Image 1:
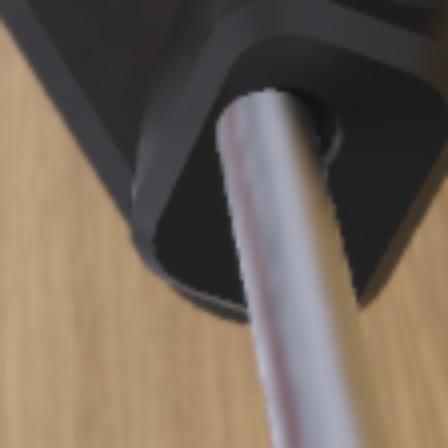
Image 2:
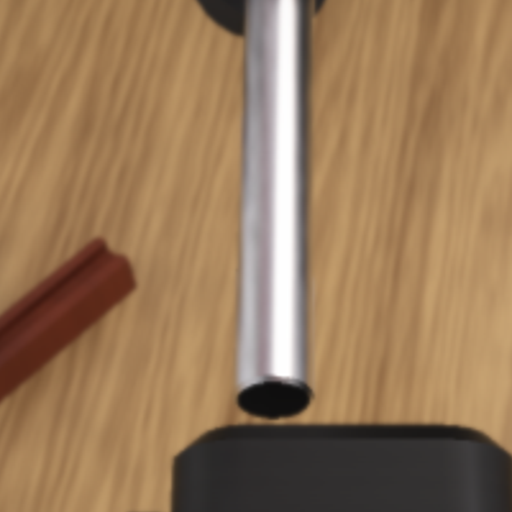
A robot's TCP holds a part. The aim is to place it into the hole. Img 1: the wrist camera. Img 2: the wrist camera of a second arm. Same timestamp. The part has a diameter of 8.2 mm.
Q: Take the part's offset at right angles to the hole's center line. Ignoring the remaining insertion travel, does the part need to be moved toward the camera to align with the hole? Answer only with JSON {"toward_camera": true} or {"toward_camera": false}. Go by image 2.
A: {"toward_camera": false}

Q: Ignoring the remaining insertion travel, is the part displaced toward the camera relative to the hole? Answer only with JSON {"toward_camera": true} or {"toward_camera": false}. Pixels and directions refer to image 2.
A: {"toward_camera": true}

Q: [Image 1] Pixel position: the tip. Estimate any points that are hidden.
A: (264, 127)

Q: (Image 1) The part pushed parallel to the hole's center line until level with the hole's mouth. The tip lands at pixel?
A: (265, 101)

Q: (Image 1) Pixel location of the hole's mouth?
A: (284, 133)

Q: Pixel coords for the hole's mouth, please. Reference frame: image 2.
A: (298, 446)

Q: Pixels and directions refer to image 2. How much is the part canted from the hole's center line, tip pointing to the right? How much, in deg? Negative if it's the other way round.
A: 0

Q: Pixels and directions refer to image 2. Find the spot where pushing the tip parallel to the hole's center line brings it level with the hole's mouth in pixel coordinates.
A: (272, 437)

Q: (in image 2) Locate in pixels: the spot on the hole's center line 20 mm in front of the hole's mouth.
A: (300, 266)

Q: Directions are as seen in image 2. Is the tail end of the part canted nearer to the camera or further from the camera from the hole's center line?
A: further

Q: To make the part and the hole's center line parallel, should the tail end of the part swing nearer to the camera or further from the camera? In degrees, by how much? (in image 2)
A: nearer, 10°

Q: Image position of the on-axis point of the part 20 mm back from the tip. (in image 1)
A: (297, 283)

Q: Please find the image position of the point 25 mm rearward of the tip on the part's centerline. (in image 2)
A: (276, 203)

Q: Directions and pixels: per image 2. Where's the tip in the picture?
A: (273, 400)

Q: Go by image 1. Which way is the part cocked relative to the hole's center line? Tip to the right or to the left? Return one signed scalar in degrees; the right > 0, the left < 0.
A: -10

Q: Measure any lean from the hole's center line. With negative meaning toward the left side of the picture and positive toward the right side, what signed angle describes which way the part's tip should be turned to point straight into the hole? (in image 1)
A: +10°
